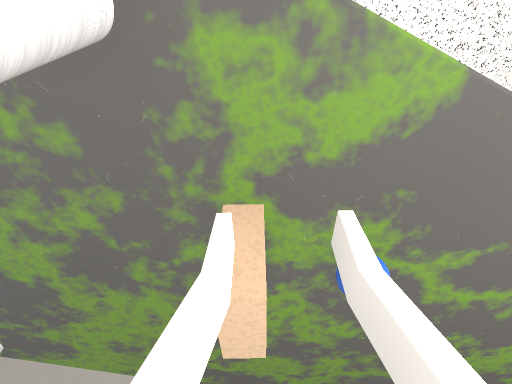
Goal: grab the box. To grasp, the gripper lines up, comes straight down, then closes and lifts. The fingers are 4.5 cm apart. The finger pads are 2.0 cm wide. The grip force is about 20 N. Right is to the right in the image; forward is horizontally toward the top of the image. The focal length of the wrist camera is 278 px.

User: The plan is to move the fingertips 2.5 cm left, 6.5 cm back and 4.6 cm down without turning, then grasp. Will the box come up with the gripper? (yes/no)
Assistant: yes

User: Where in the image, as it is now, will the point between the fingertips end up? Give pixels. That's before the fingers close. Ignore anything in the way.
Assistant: [237, 245]

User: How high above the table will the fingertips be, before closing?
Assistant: 3.7 cm

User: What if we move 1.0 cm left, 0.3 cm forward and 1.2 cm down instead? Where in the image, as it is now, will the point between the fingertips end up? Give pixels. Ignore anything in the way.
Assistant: [261, 205]

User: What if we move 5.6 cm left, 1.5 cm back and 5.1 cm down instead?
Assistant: [186, 186]

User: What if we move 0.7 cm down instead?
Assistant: [282, 218]
